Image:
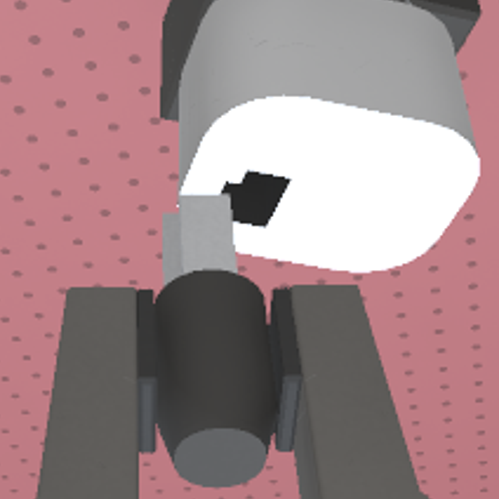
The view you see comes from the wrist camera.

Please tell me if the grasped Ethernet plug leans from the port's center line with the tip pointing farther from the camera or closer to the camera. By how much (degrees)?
7 degrees farther

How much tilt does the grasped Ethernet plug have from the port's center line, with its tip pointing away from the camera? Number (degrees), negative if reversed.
7

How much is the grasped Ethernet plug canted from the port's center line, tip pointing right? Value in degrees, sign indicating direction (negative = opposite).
-3

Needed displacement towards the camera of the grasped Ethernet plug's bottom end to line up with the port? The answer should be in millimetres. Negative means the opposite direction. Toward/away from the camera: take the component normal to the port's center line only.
-13.4

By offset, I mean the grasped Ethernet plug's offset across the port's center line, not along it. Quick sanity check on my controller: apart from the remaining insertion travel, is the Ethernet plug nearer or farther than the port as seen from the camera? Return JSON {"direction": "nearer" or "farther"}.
{"direction": "nearer"}

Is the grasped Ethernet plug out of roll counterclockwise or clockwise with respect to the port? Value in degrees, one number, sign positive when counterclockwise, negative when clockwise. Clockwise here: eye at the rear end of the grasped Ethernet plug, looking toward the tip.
14

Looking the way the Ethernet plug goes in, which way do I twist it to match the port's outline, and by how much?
Clockwise, 14°

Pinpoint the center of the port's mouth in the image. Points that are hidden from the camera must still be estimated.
(256, 199)

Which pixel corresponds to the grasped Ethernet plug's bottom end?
(203, 225)

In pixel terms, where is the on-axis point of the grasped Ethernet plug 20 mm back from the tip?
(211, 339)

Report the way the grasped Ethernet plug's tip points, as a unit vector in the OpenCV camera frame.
[-0.02, -0.65, 0.76]

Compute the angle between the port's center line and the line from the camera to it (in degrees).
49

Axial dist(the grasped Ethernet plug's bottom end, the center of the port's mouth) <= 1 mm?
no

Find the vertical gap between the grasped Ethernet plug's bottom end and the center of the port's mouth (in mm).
15.7

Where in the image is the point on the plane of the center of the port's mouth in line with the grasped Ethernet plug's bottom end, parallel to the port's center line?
(202, 140)

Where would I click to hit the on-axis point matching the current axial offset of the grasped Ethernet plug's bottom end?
(260, 283)

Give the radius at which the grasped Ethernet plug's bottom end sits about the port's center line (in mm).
15.5
